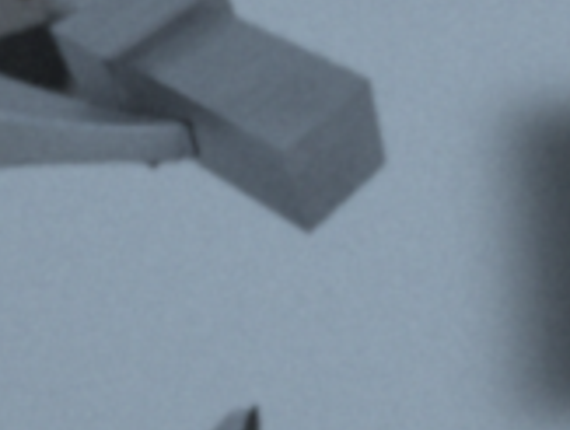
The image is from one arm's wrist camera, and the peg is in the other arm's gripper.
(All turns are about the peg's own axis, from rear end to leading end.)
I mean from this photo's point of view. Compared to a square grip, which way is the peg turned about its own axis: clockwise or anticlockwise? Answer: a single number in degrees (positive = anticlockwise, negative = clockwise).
15.4
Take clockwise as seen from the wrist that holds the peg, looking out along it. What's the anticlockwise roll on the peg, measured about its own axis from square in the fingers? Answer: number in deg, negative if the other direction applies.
-15.4
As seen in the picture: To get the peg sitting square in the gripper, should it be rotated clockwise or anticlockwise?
Clockwise
